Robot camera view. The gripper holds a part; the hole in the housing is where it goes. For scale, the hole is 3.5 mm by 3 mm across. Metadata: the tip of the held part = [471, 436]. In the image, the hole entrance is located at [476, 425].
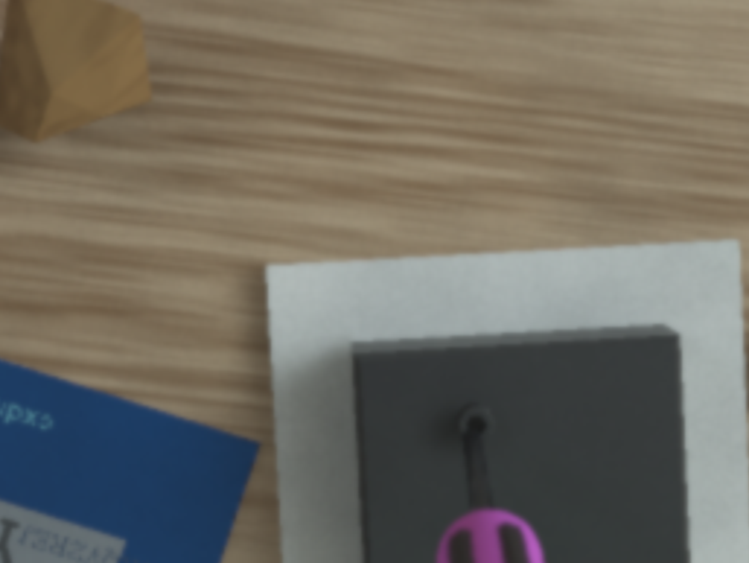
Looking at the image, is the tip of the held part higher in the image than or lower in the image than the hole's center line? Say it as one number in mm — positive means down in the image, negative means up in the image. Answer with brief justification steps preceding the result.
Leading end at [471, 436], hole at [476, 425]
Gap along the axis ≈ 8.6 mm
Pushed straight in, it lands at [467, 426]
Its miss has a component of 0.5 px down in the image
Scale that way ≈ 6.16 px/mm
Offset = 0.5 / 6.16 = 0.1 mm
Answer: 0.1

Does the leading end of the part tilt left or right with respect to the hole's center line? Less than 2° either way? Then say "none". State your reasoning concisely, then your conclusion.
Leading end at [471, 436]
50 mm back along its center line: [482, 514]
If it were straight, that would be at [506, 514]
The difference has a component of 23.3 px left
At about 7.91 px/mm, that's 23.3 / 7.91 = 2.9 mm
Its tail end leans asin(2.9 / 50) = 3° that way, so its leading end points right
Answer: right

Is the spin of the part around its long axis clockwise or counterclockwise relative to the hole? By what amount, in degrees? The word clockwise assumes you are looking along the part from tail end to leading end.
Can't tell exactly from this view: probably between 30° clockwise and 7° counterclockwise. A closer look or another angle would help.
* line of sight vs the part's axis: 11°
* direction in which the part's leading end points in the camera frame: [0.01, -0.04, 1.00]
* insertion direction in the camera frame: [-0.05, -0.04, 1.00]
